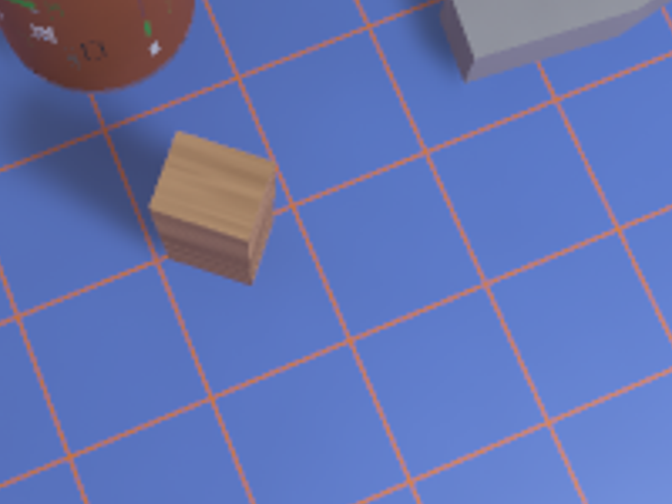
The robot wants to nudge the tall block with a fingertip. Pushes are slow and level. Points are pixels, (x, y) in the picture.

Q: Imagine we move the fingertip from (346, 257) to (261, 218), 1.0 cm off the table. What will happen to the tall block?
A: It slides, and turns counterclockwise by about 35° (seen from above).
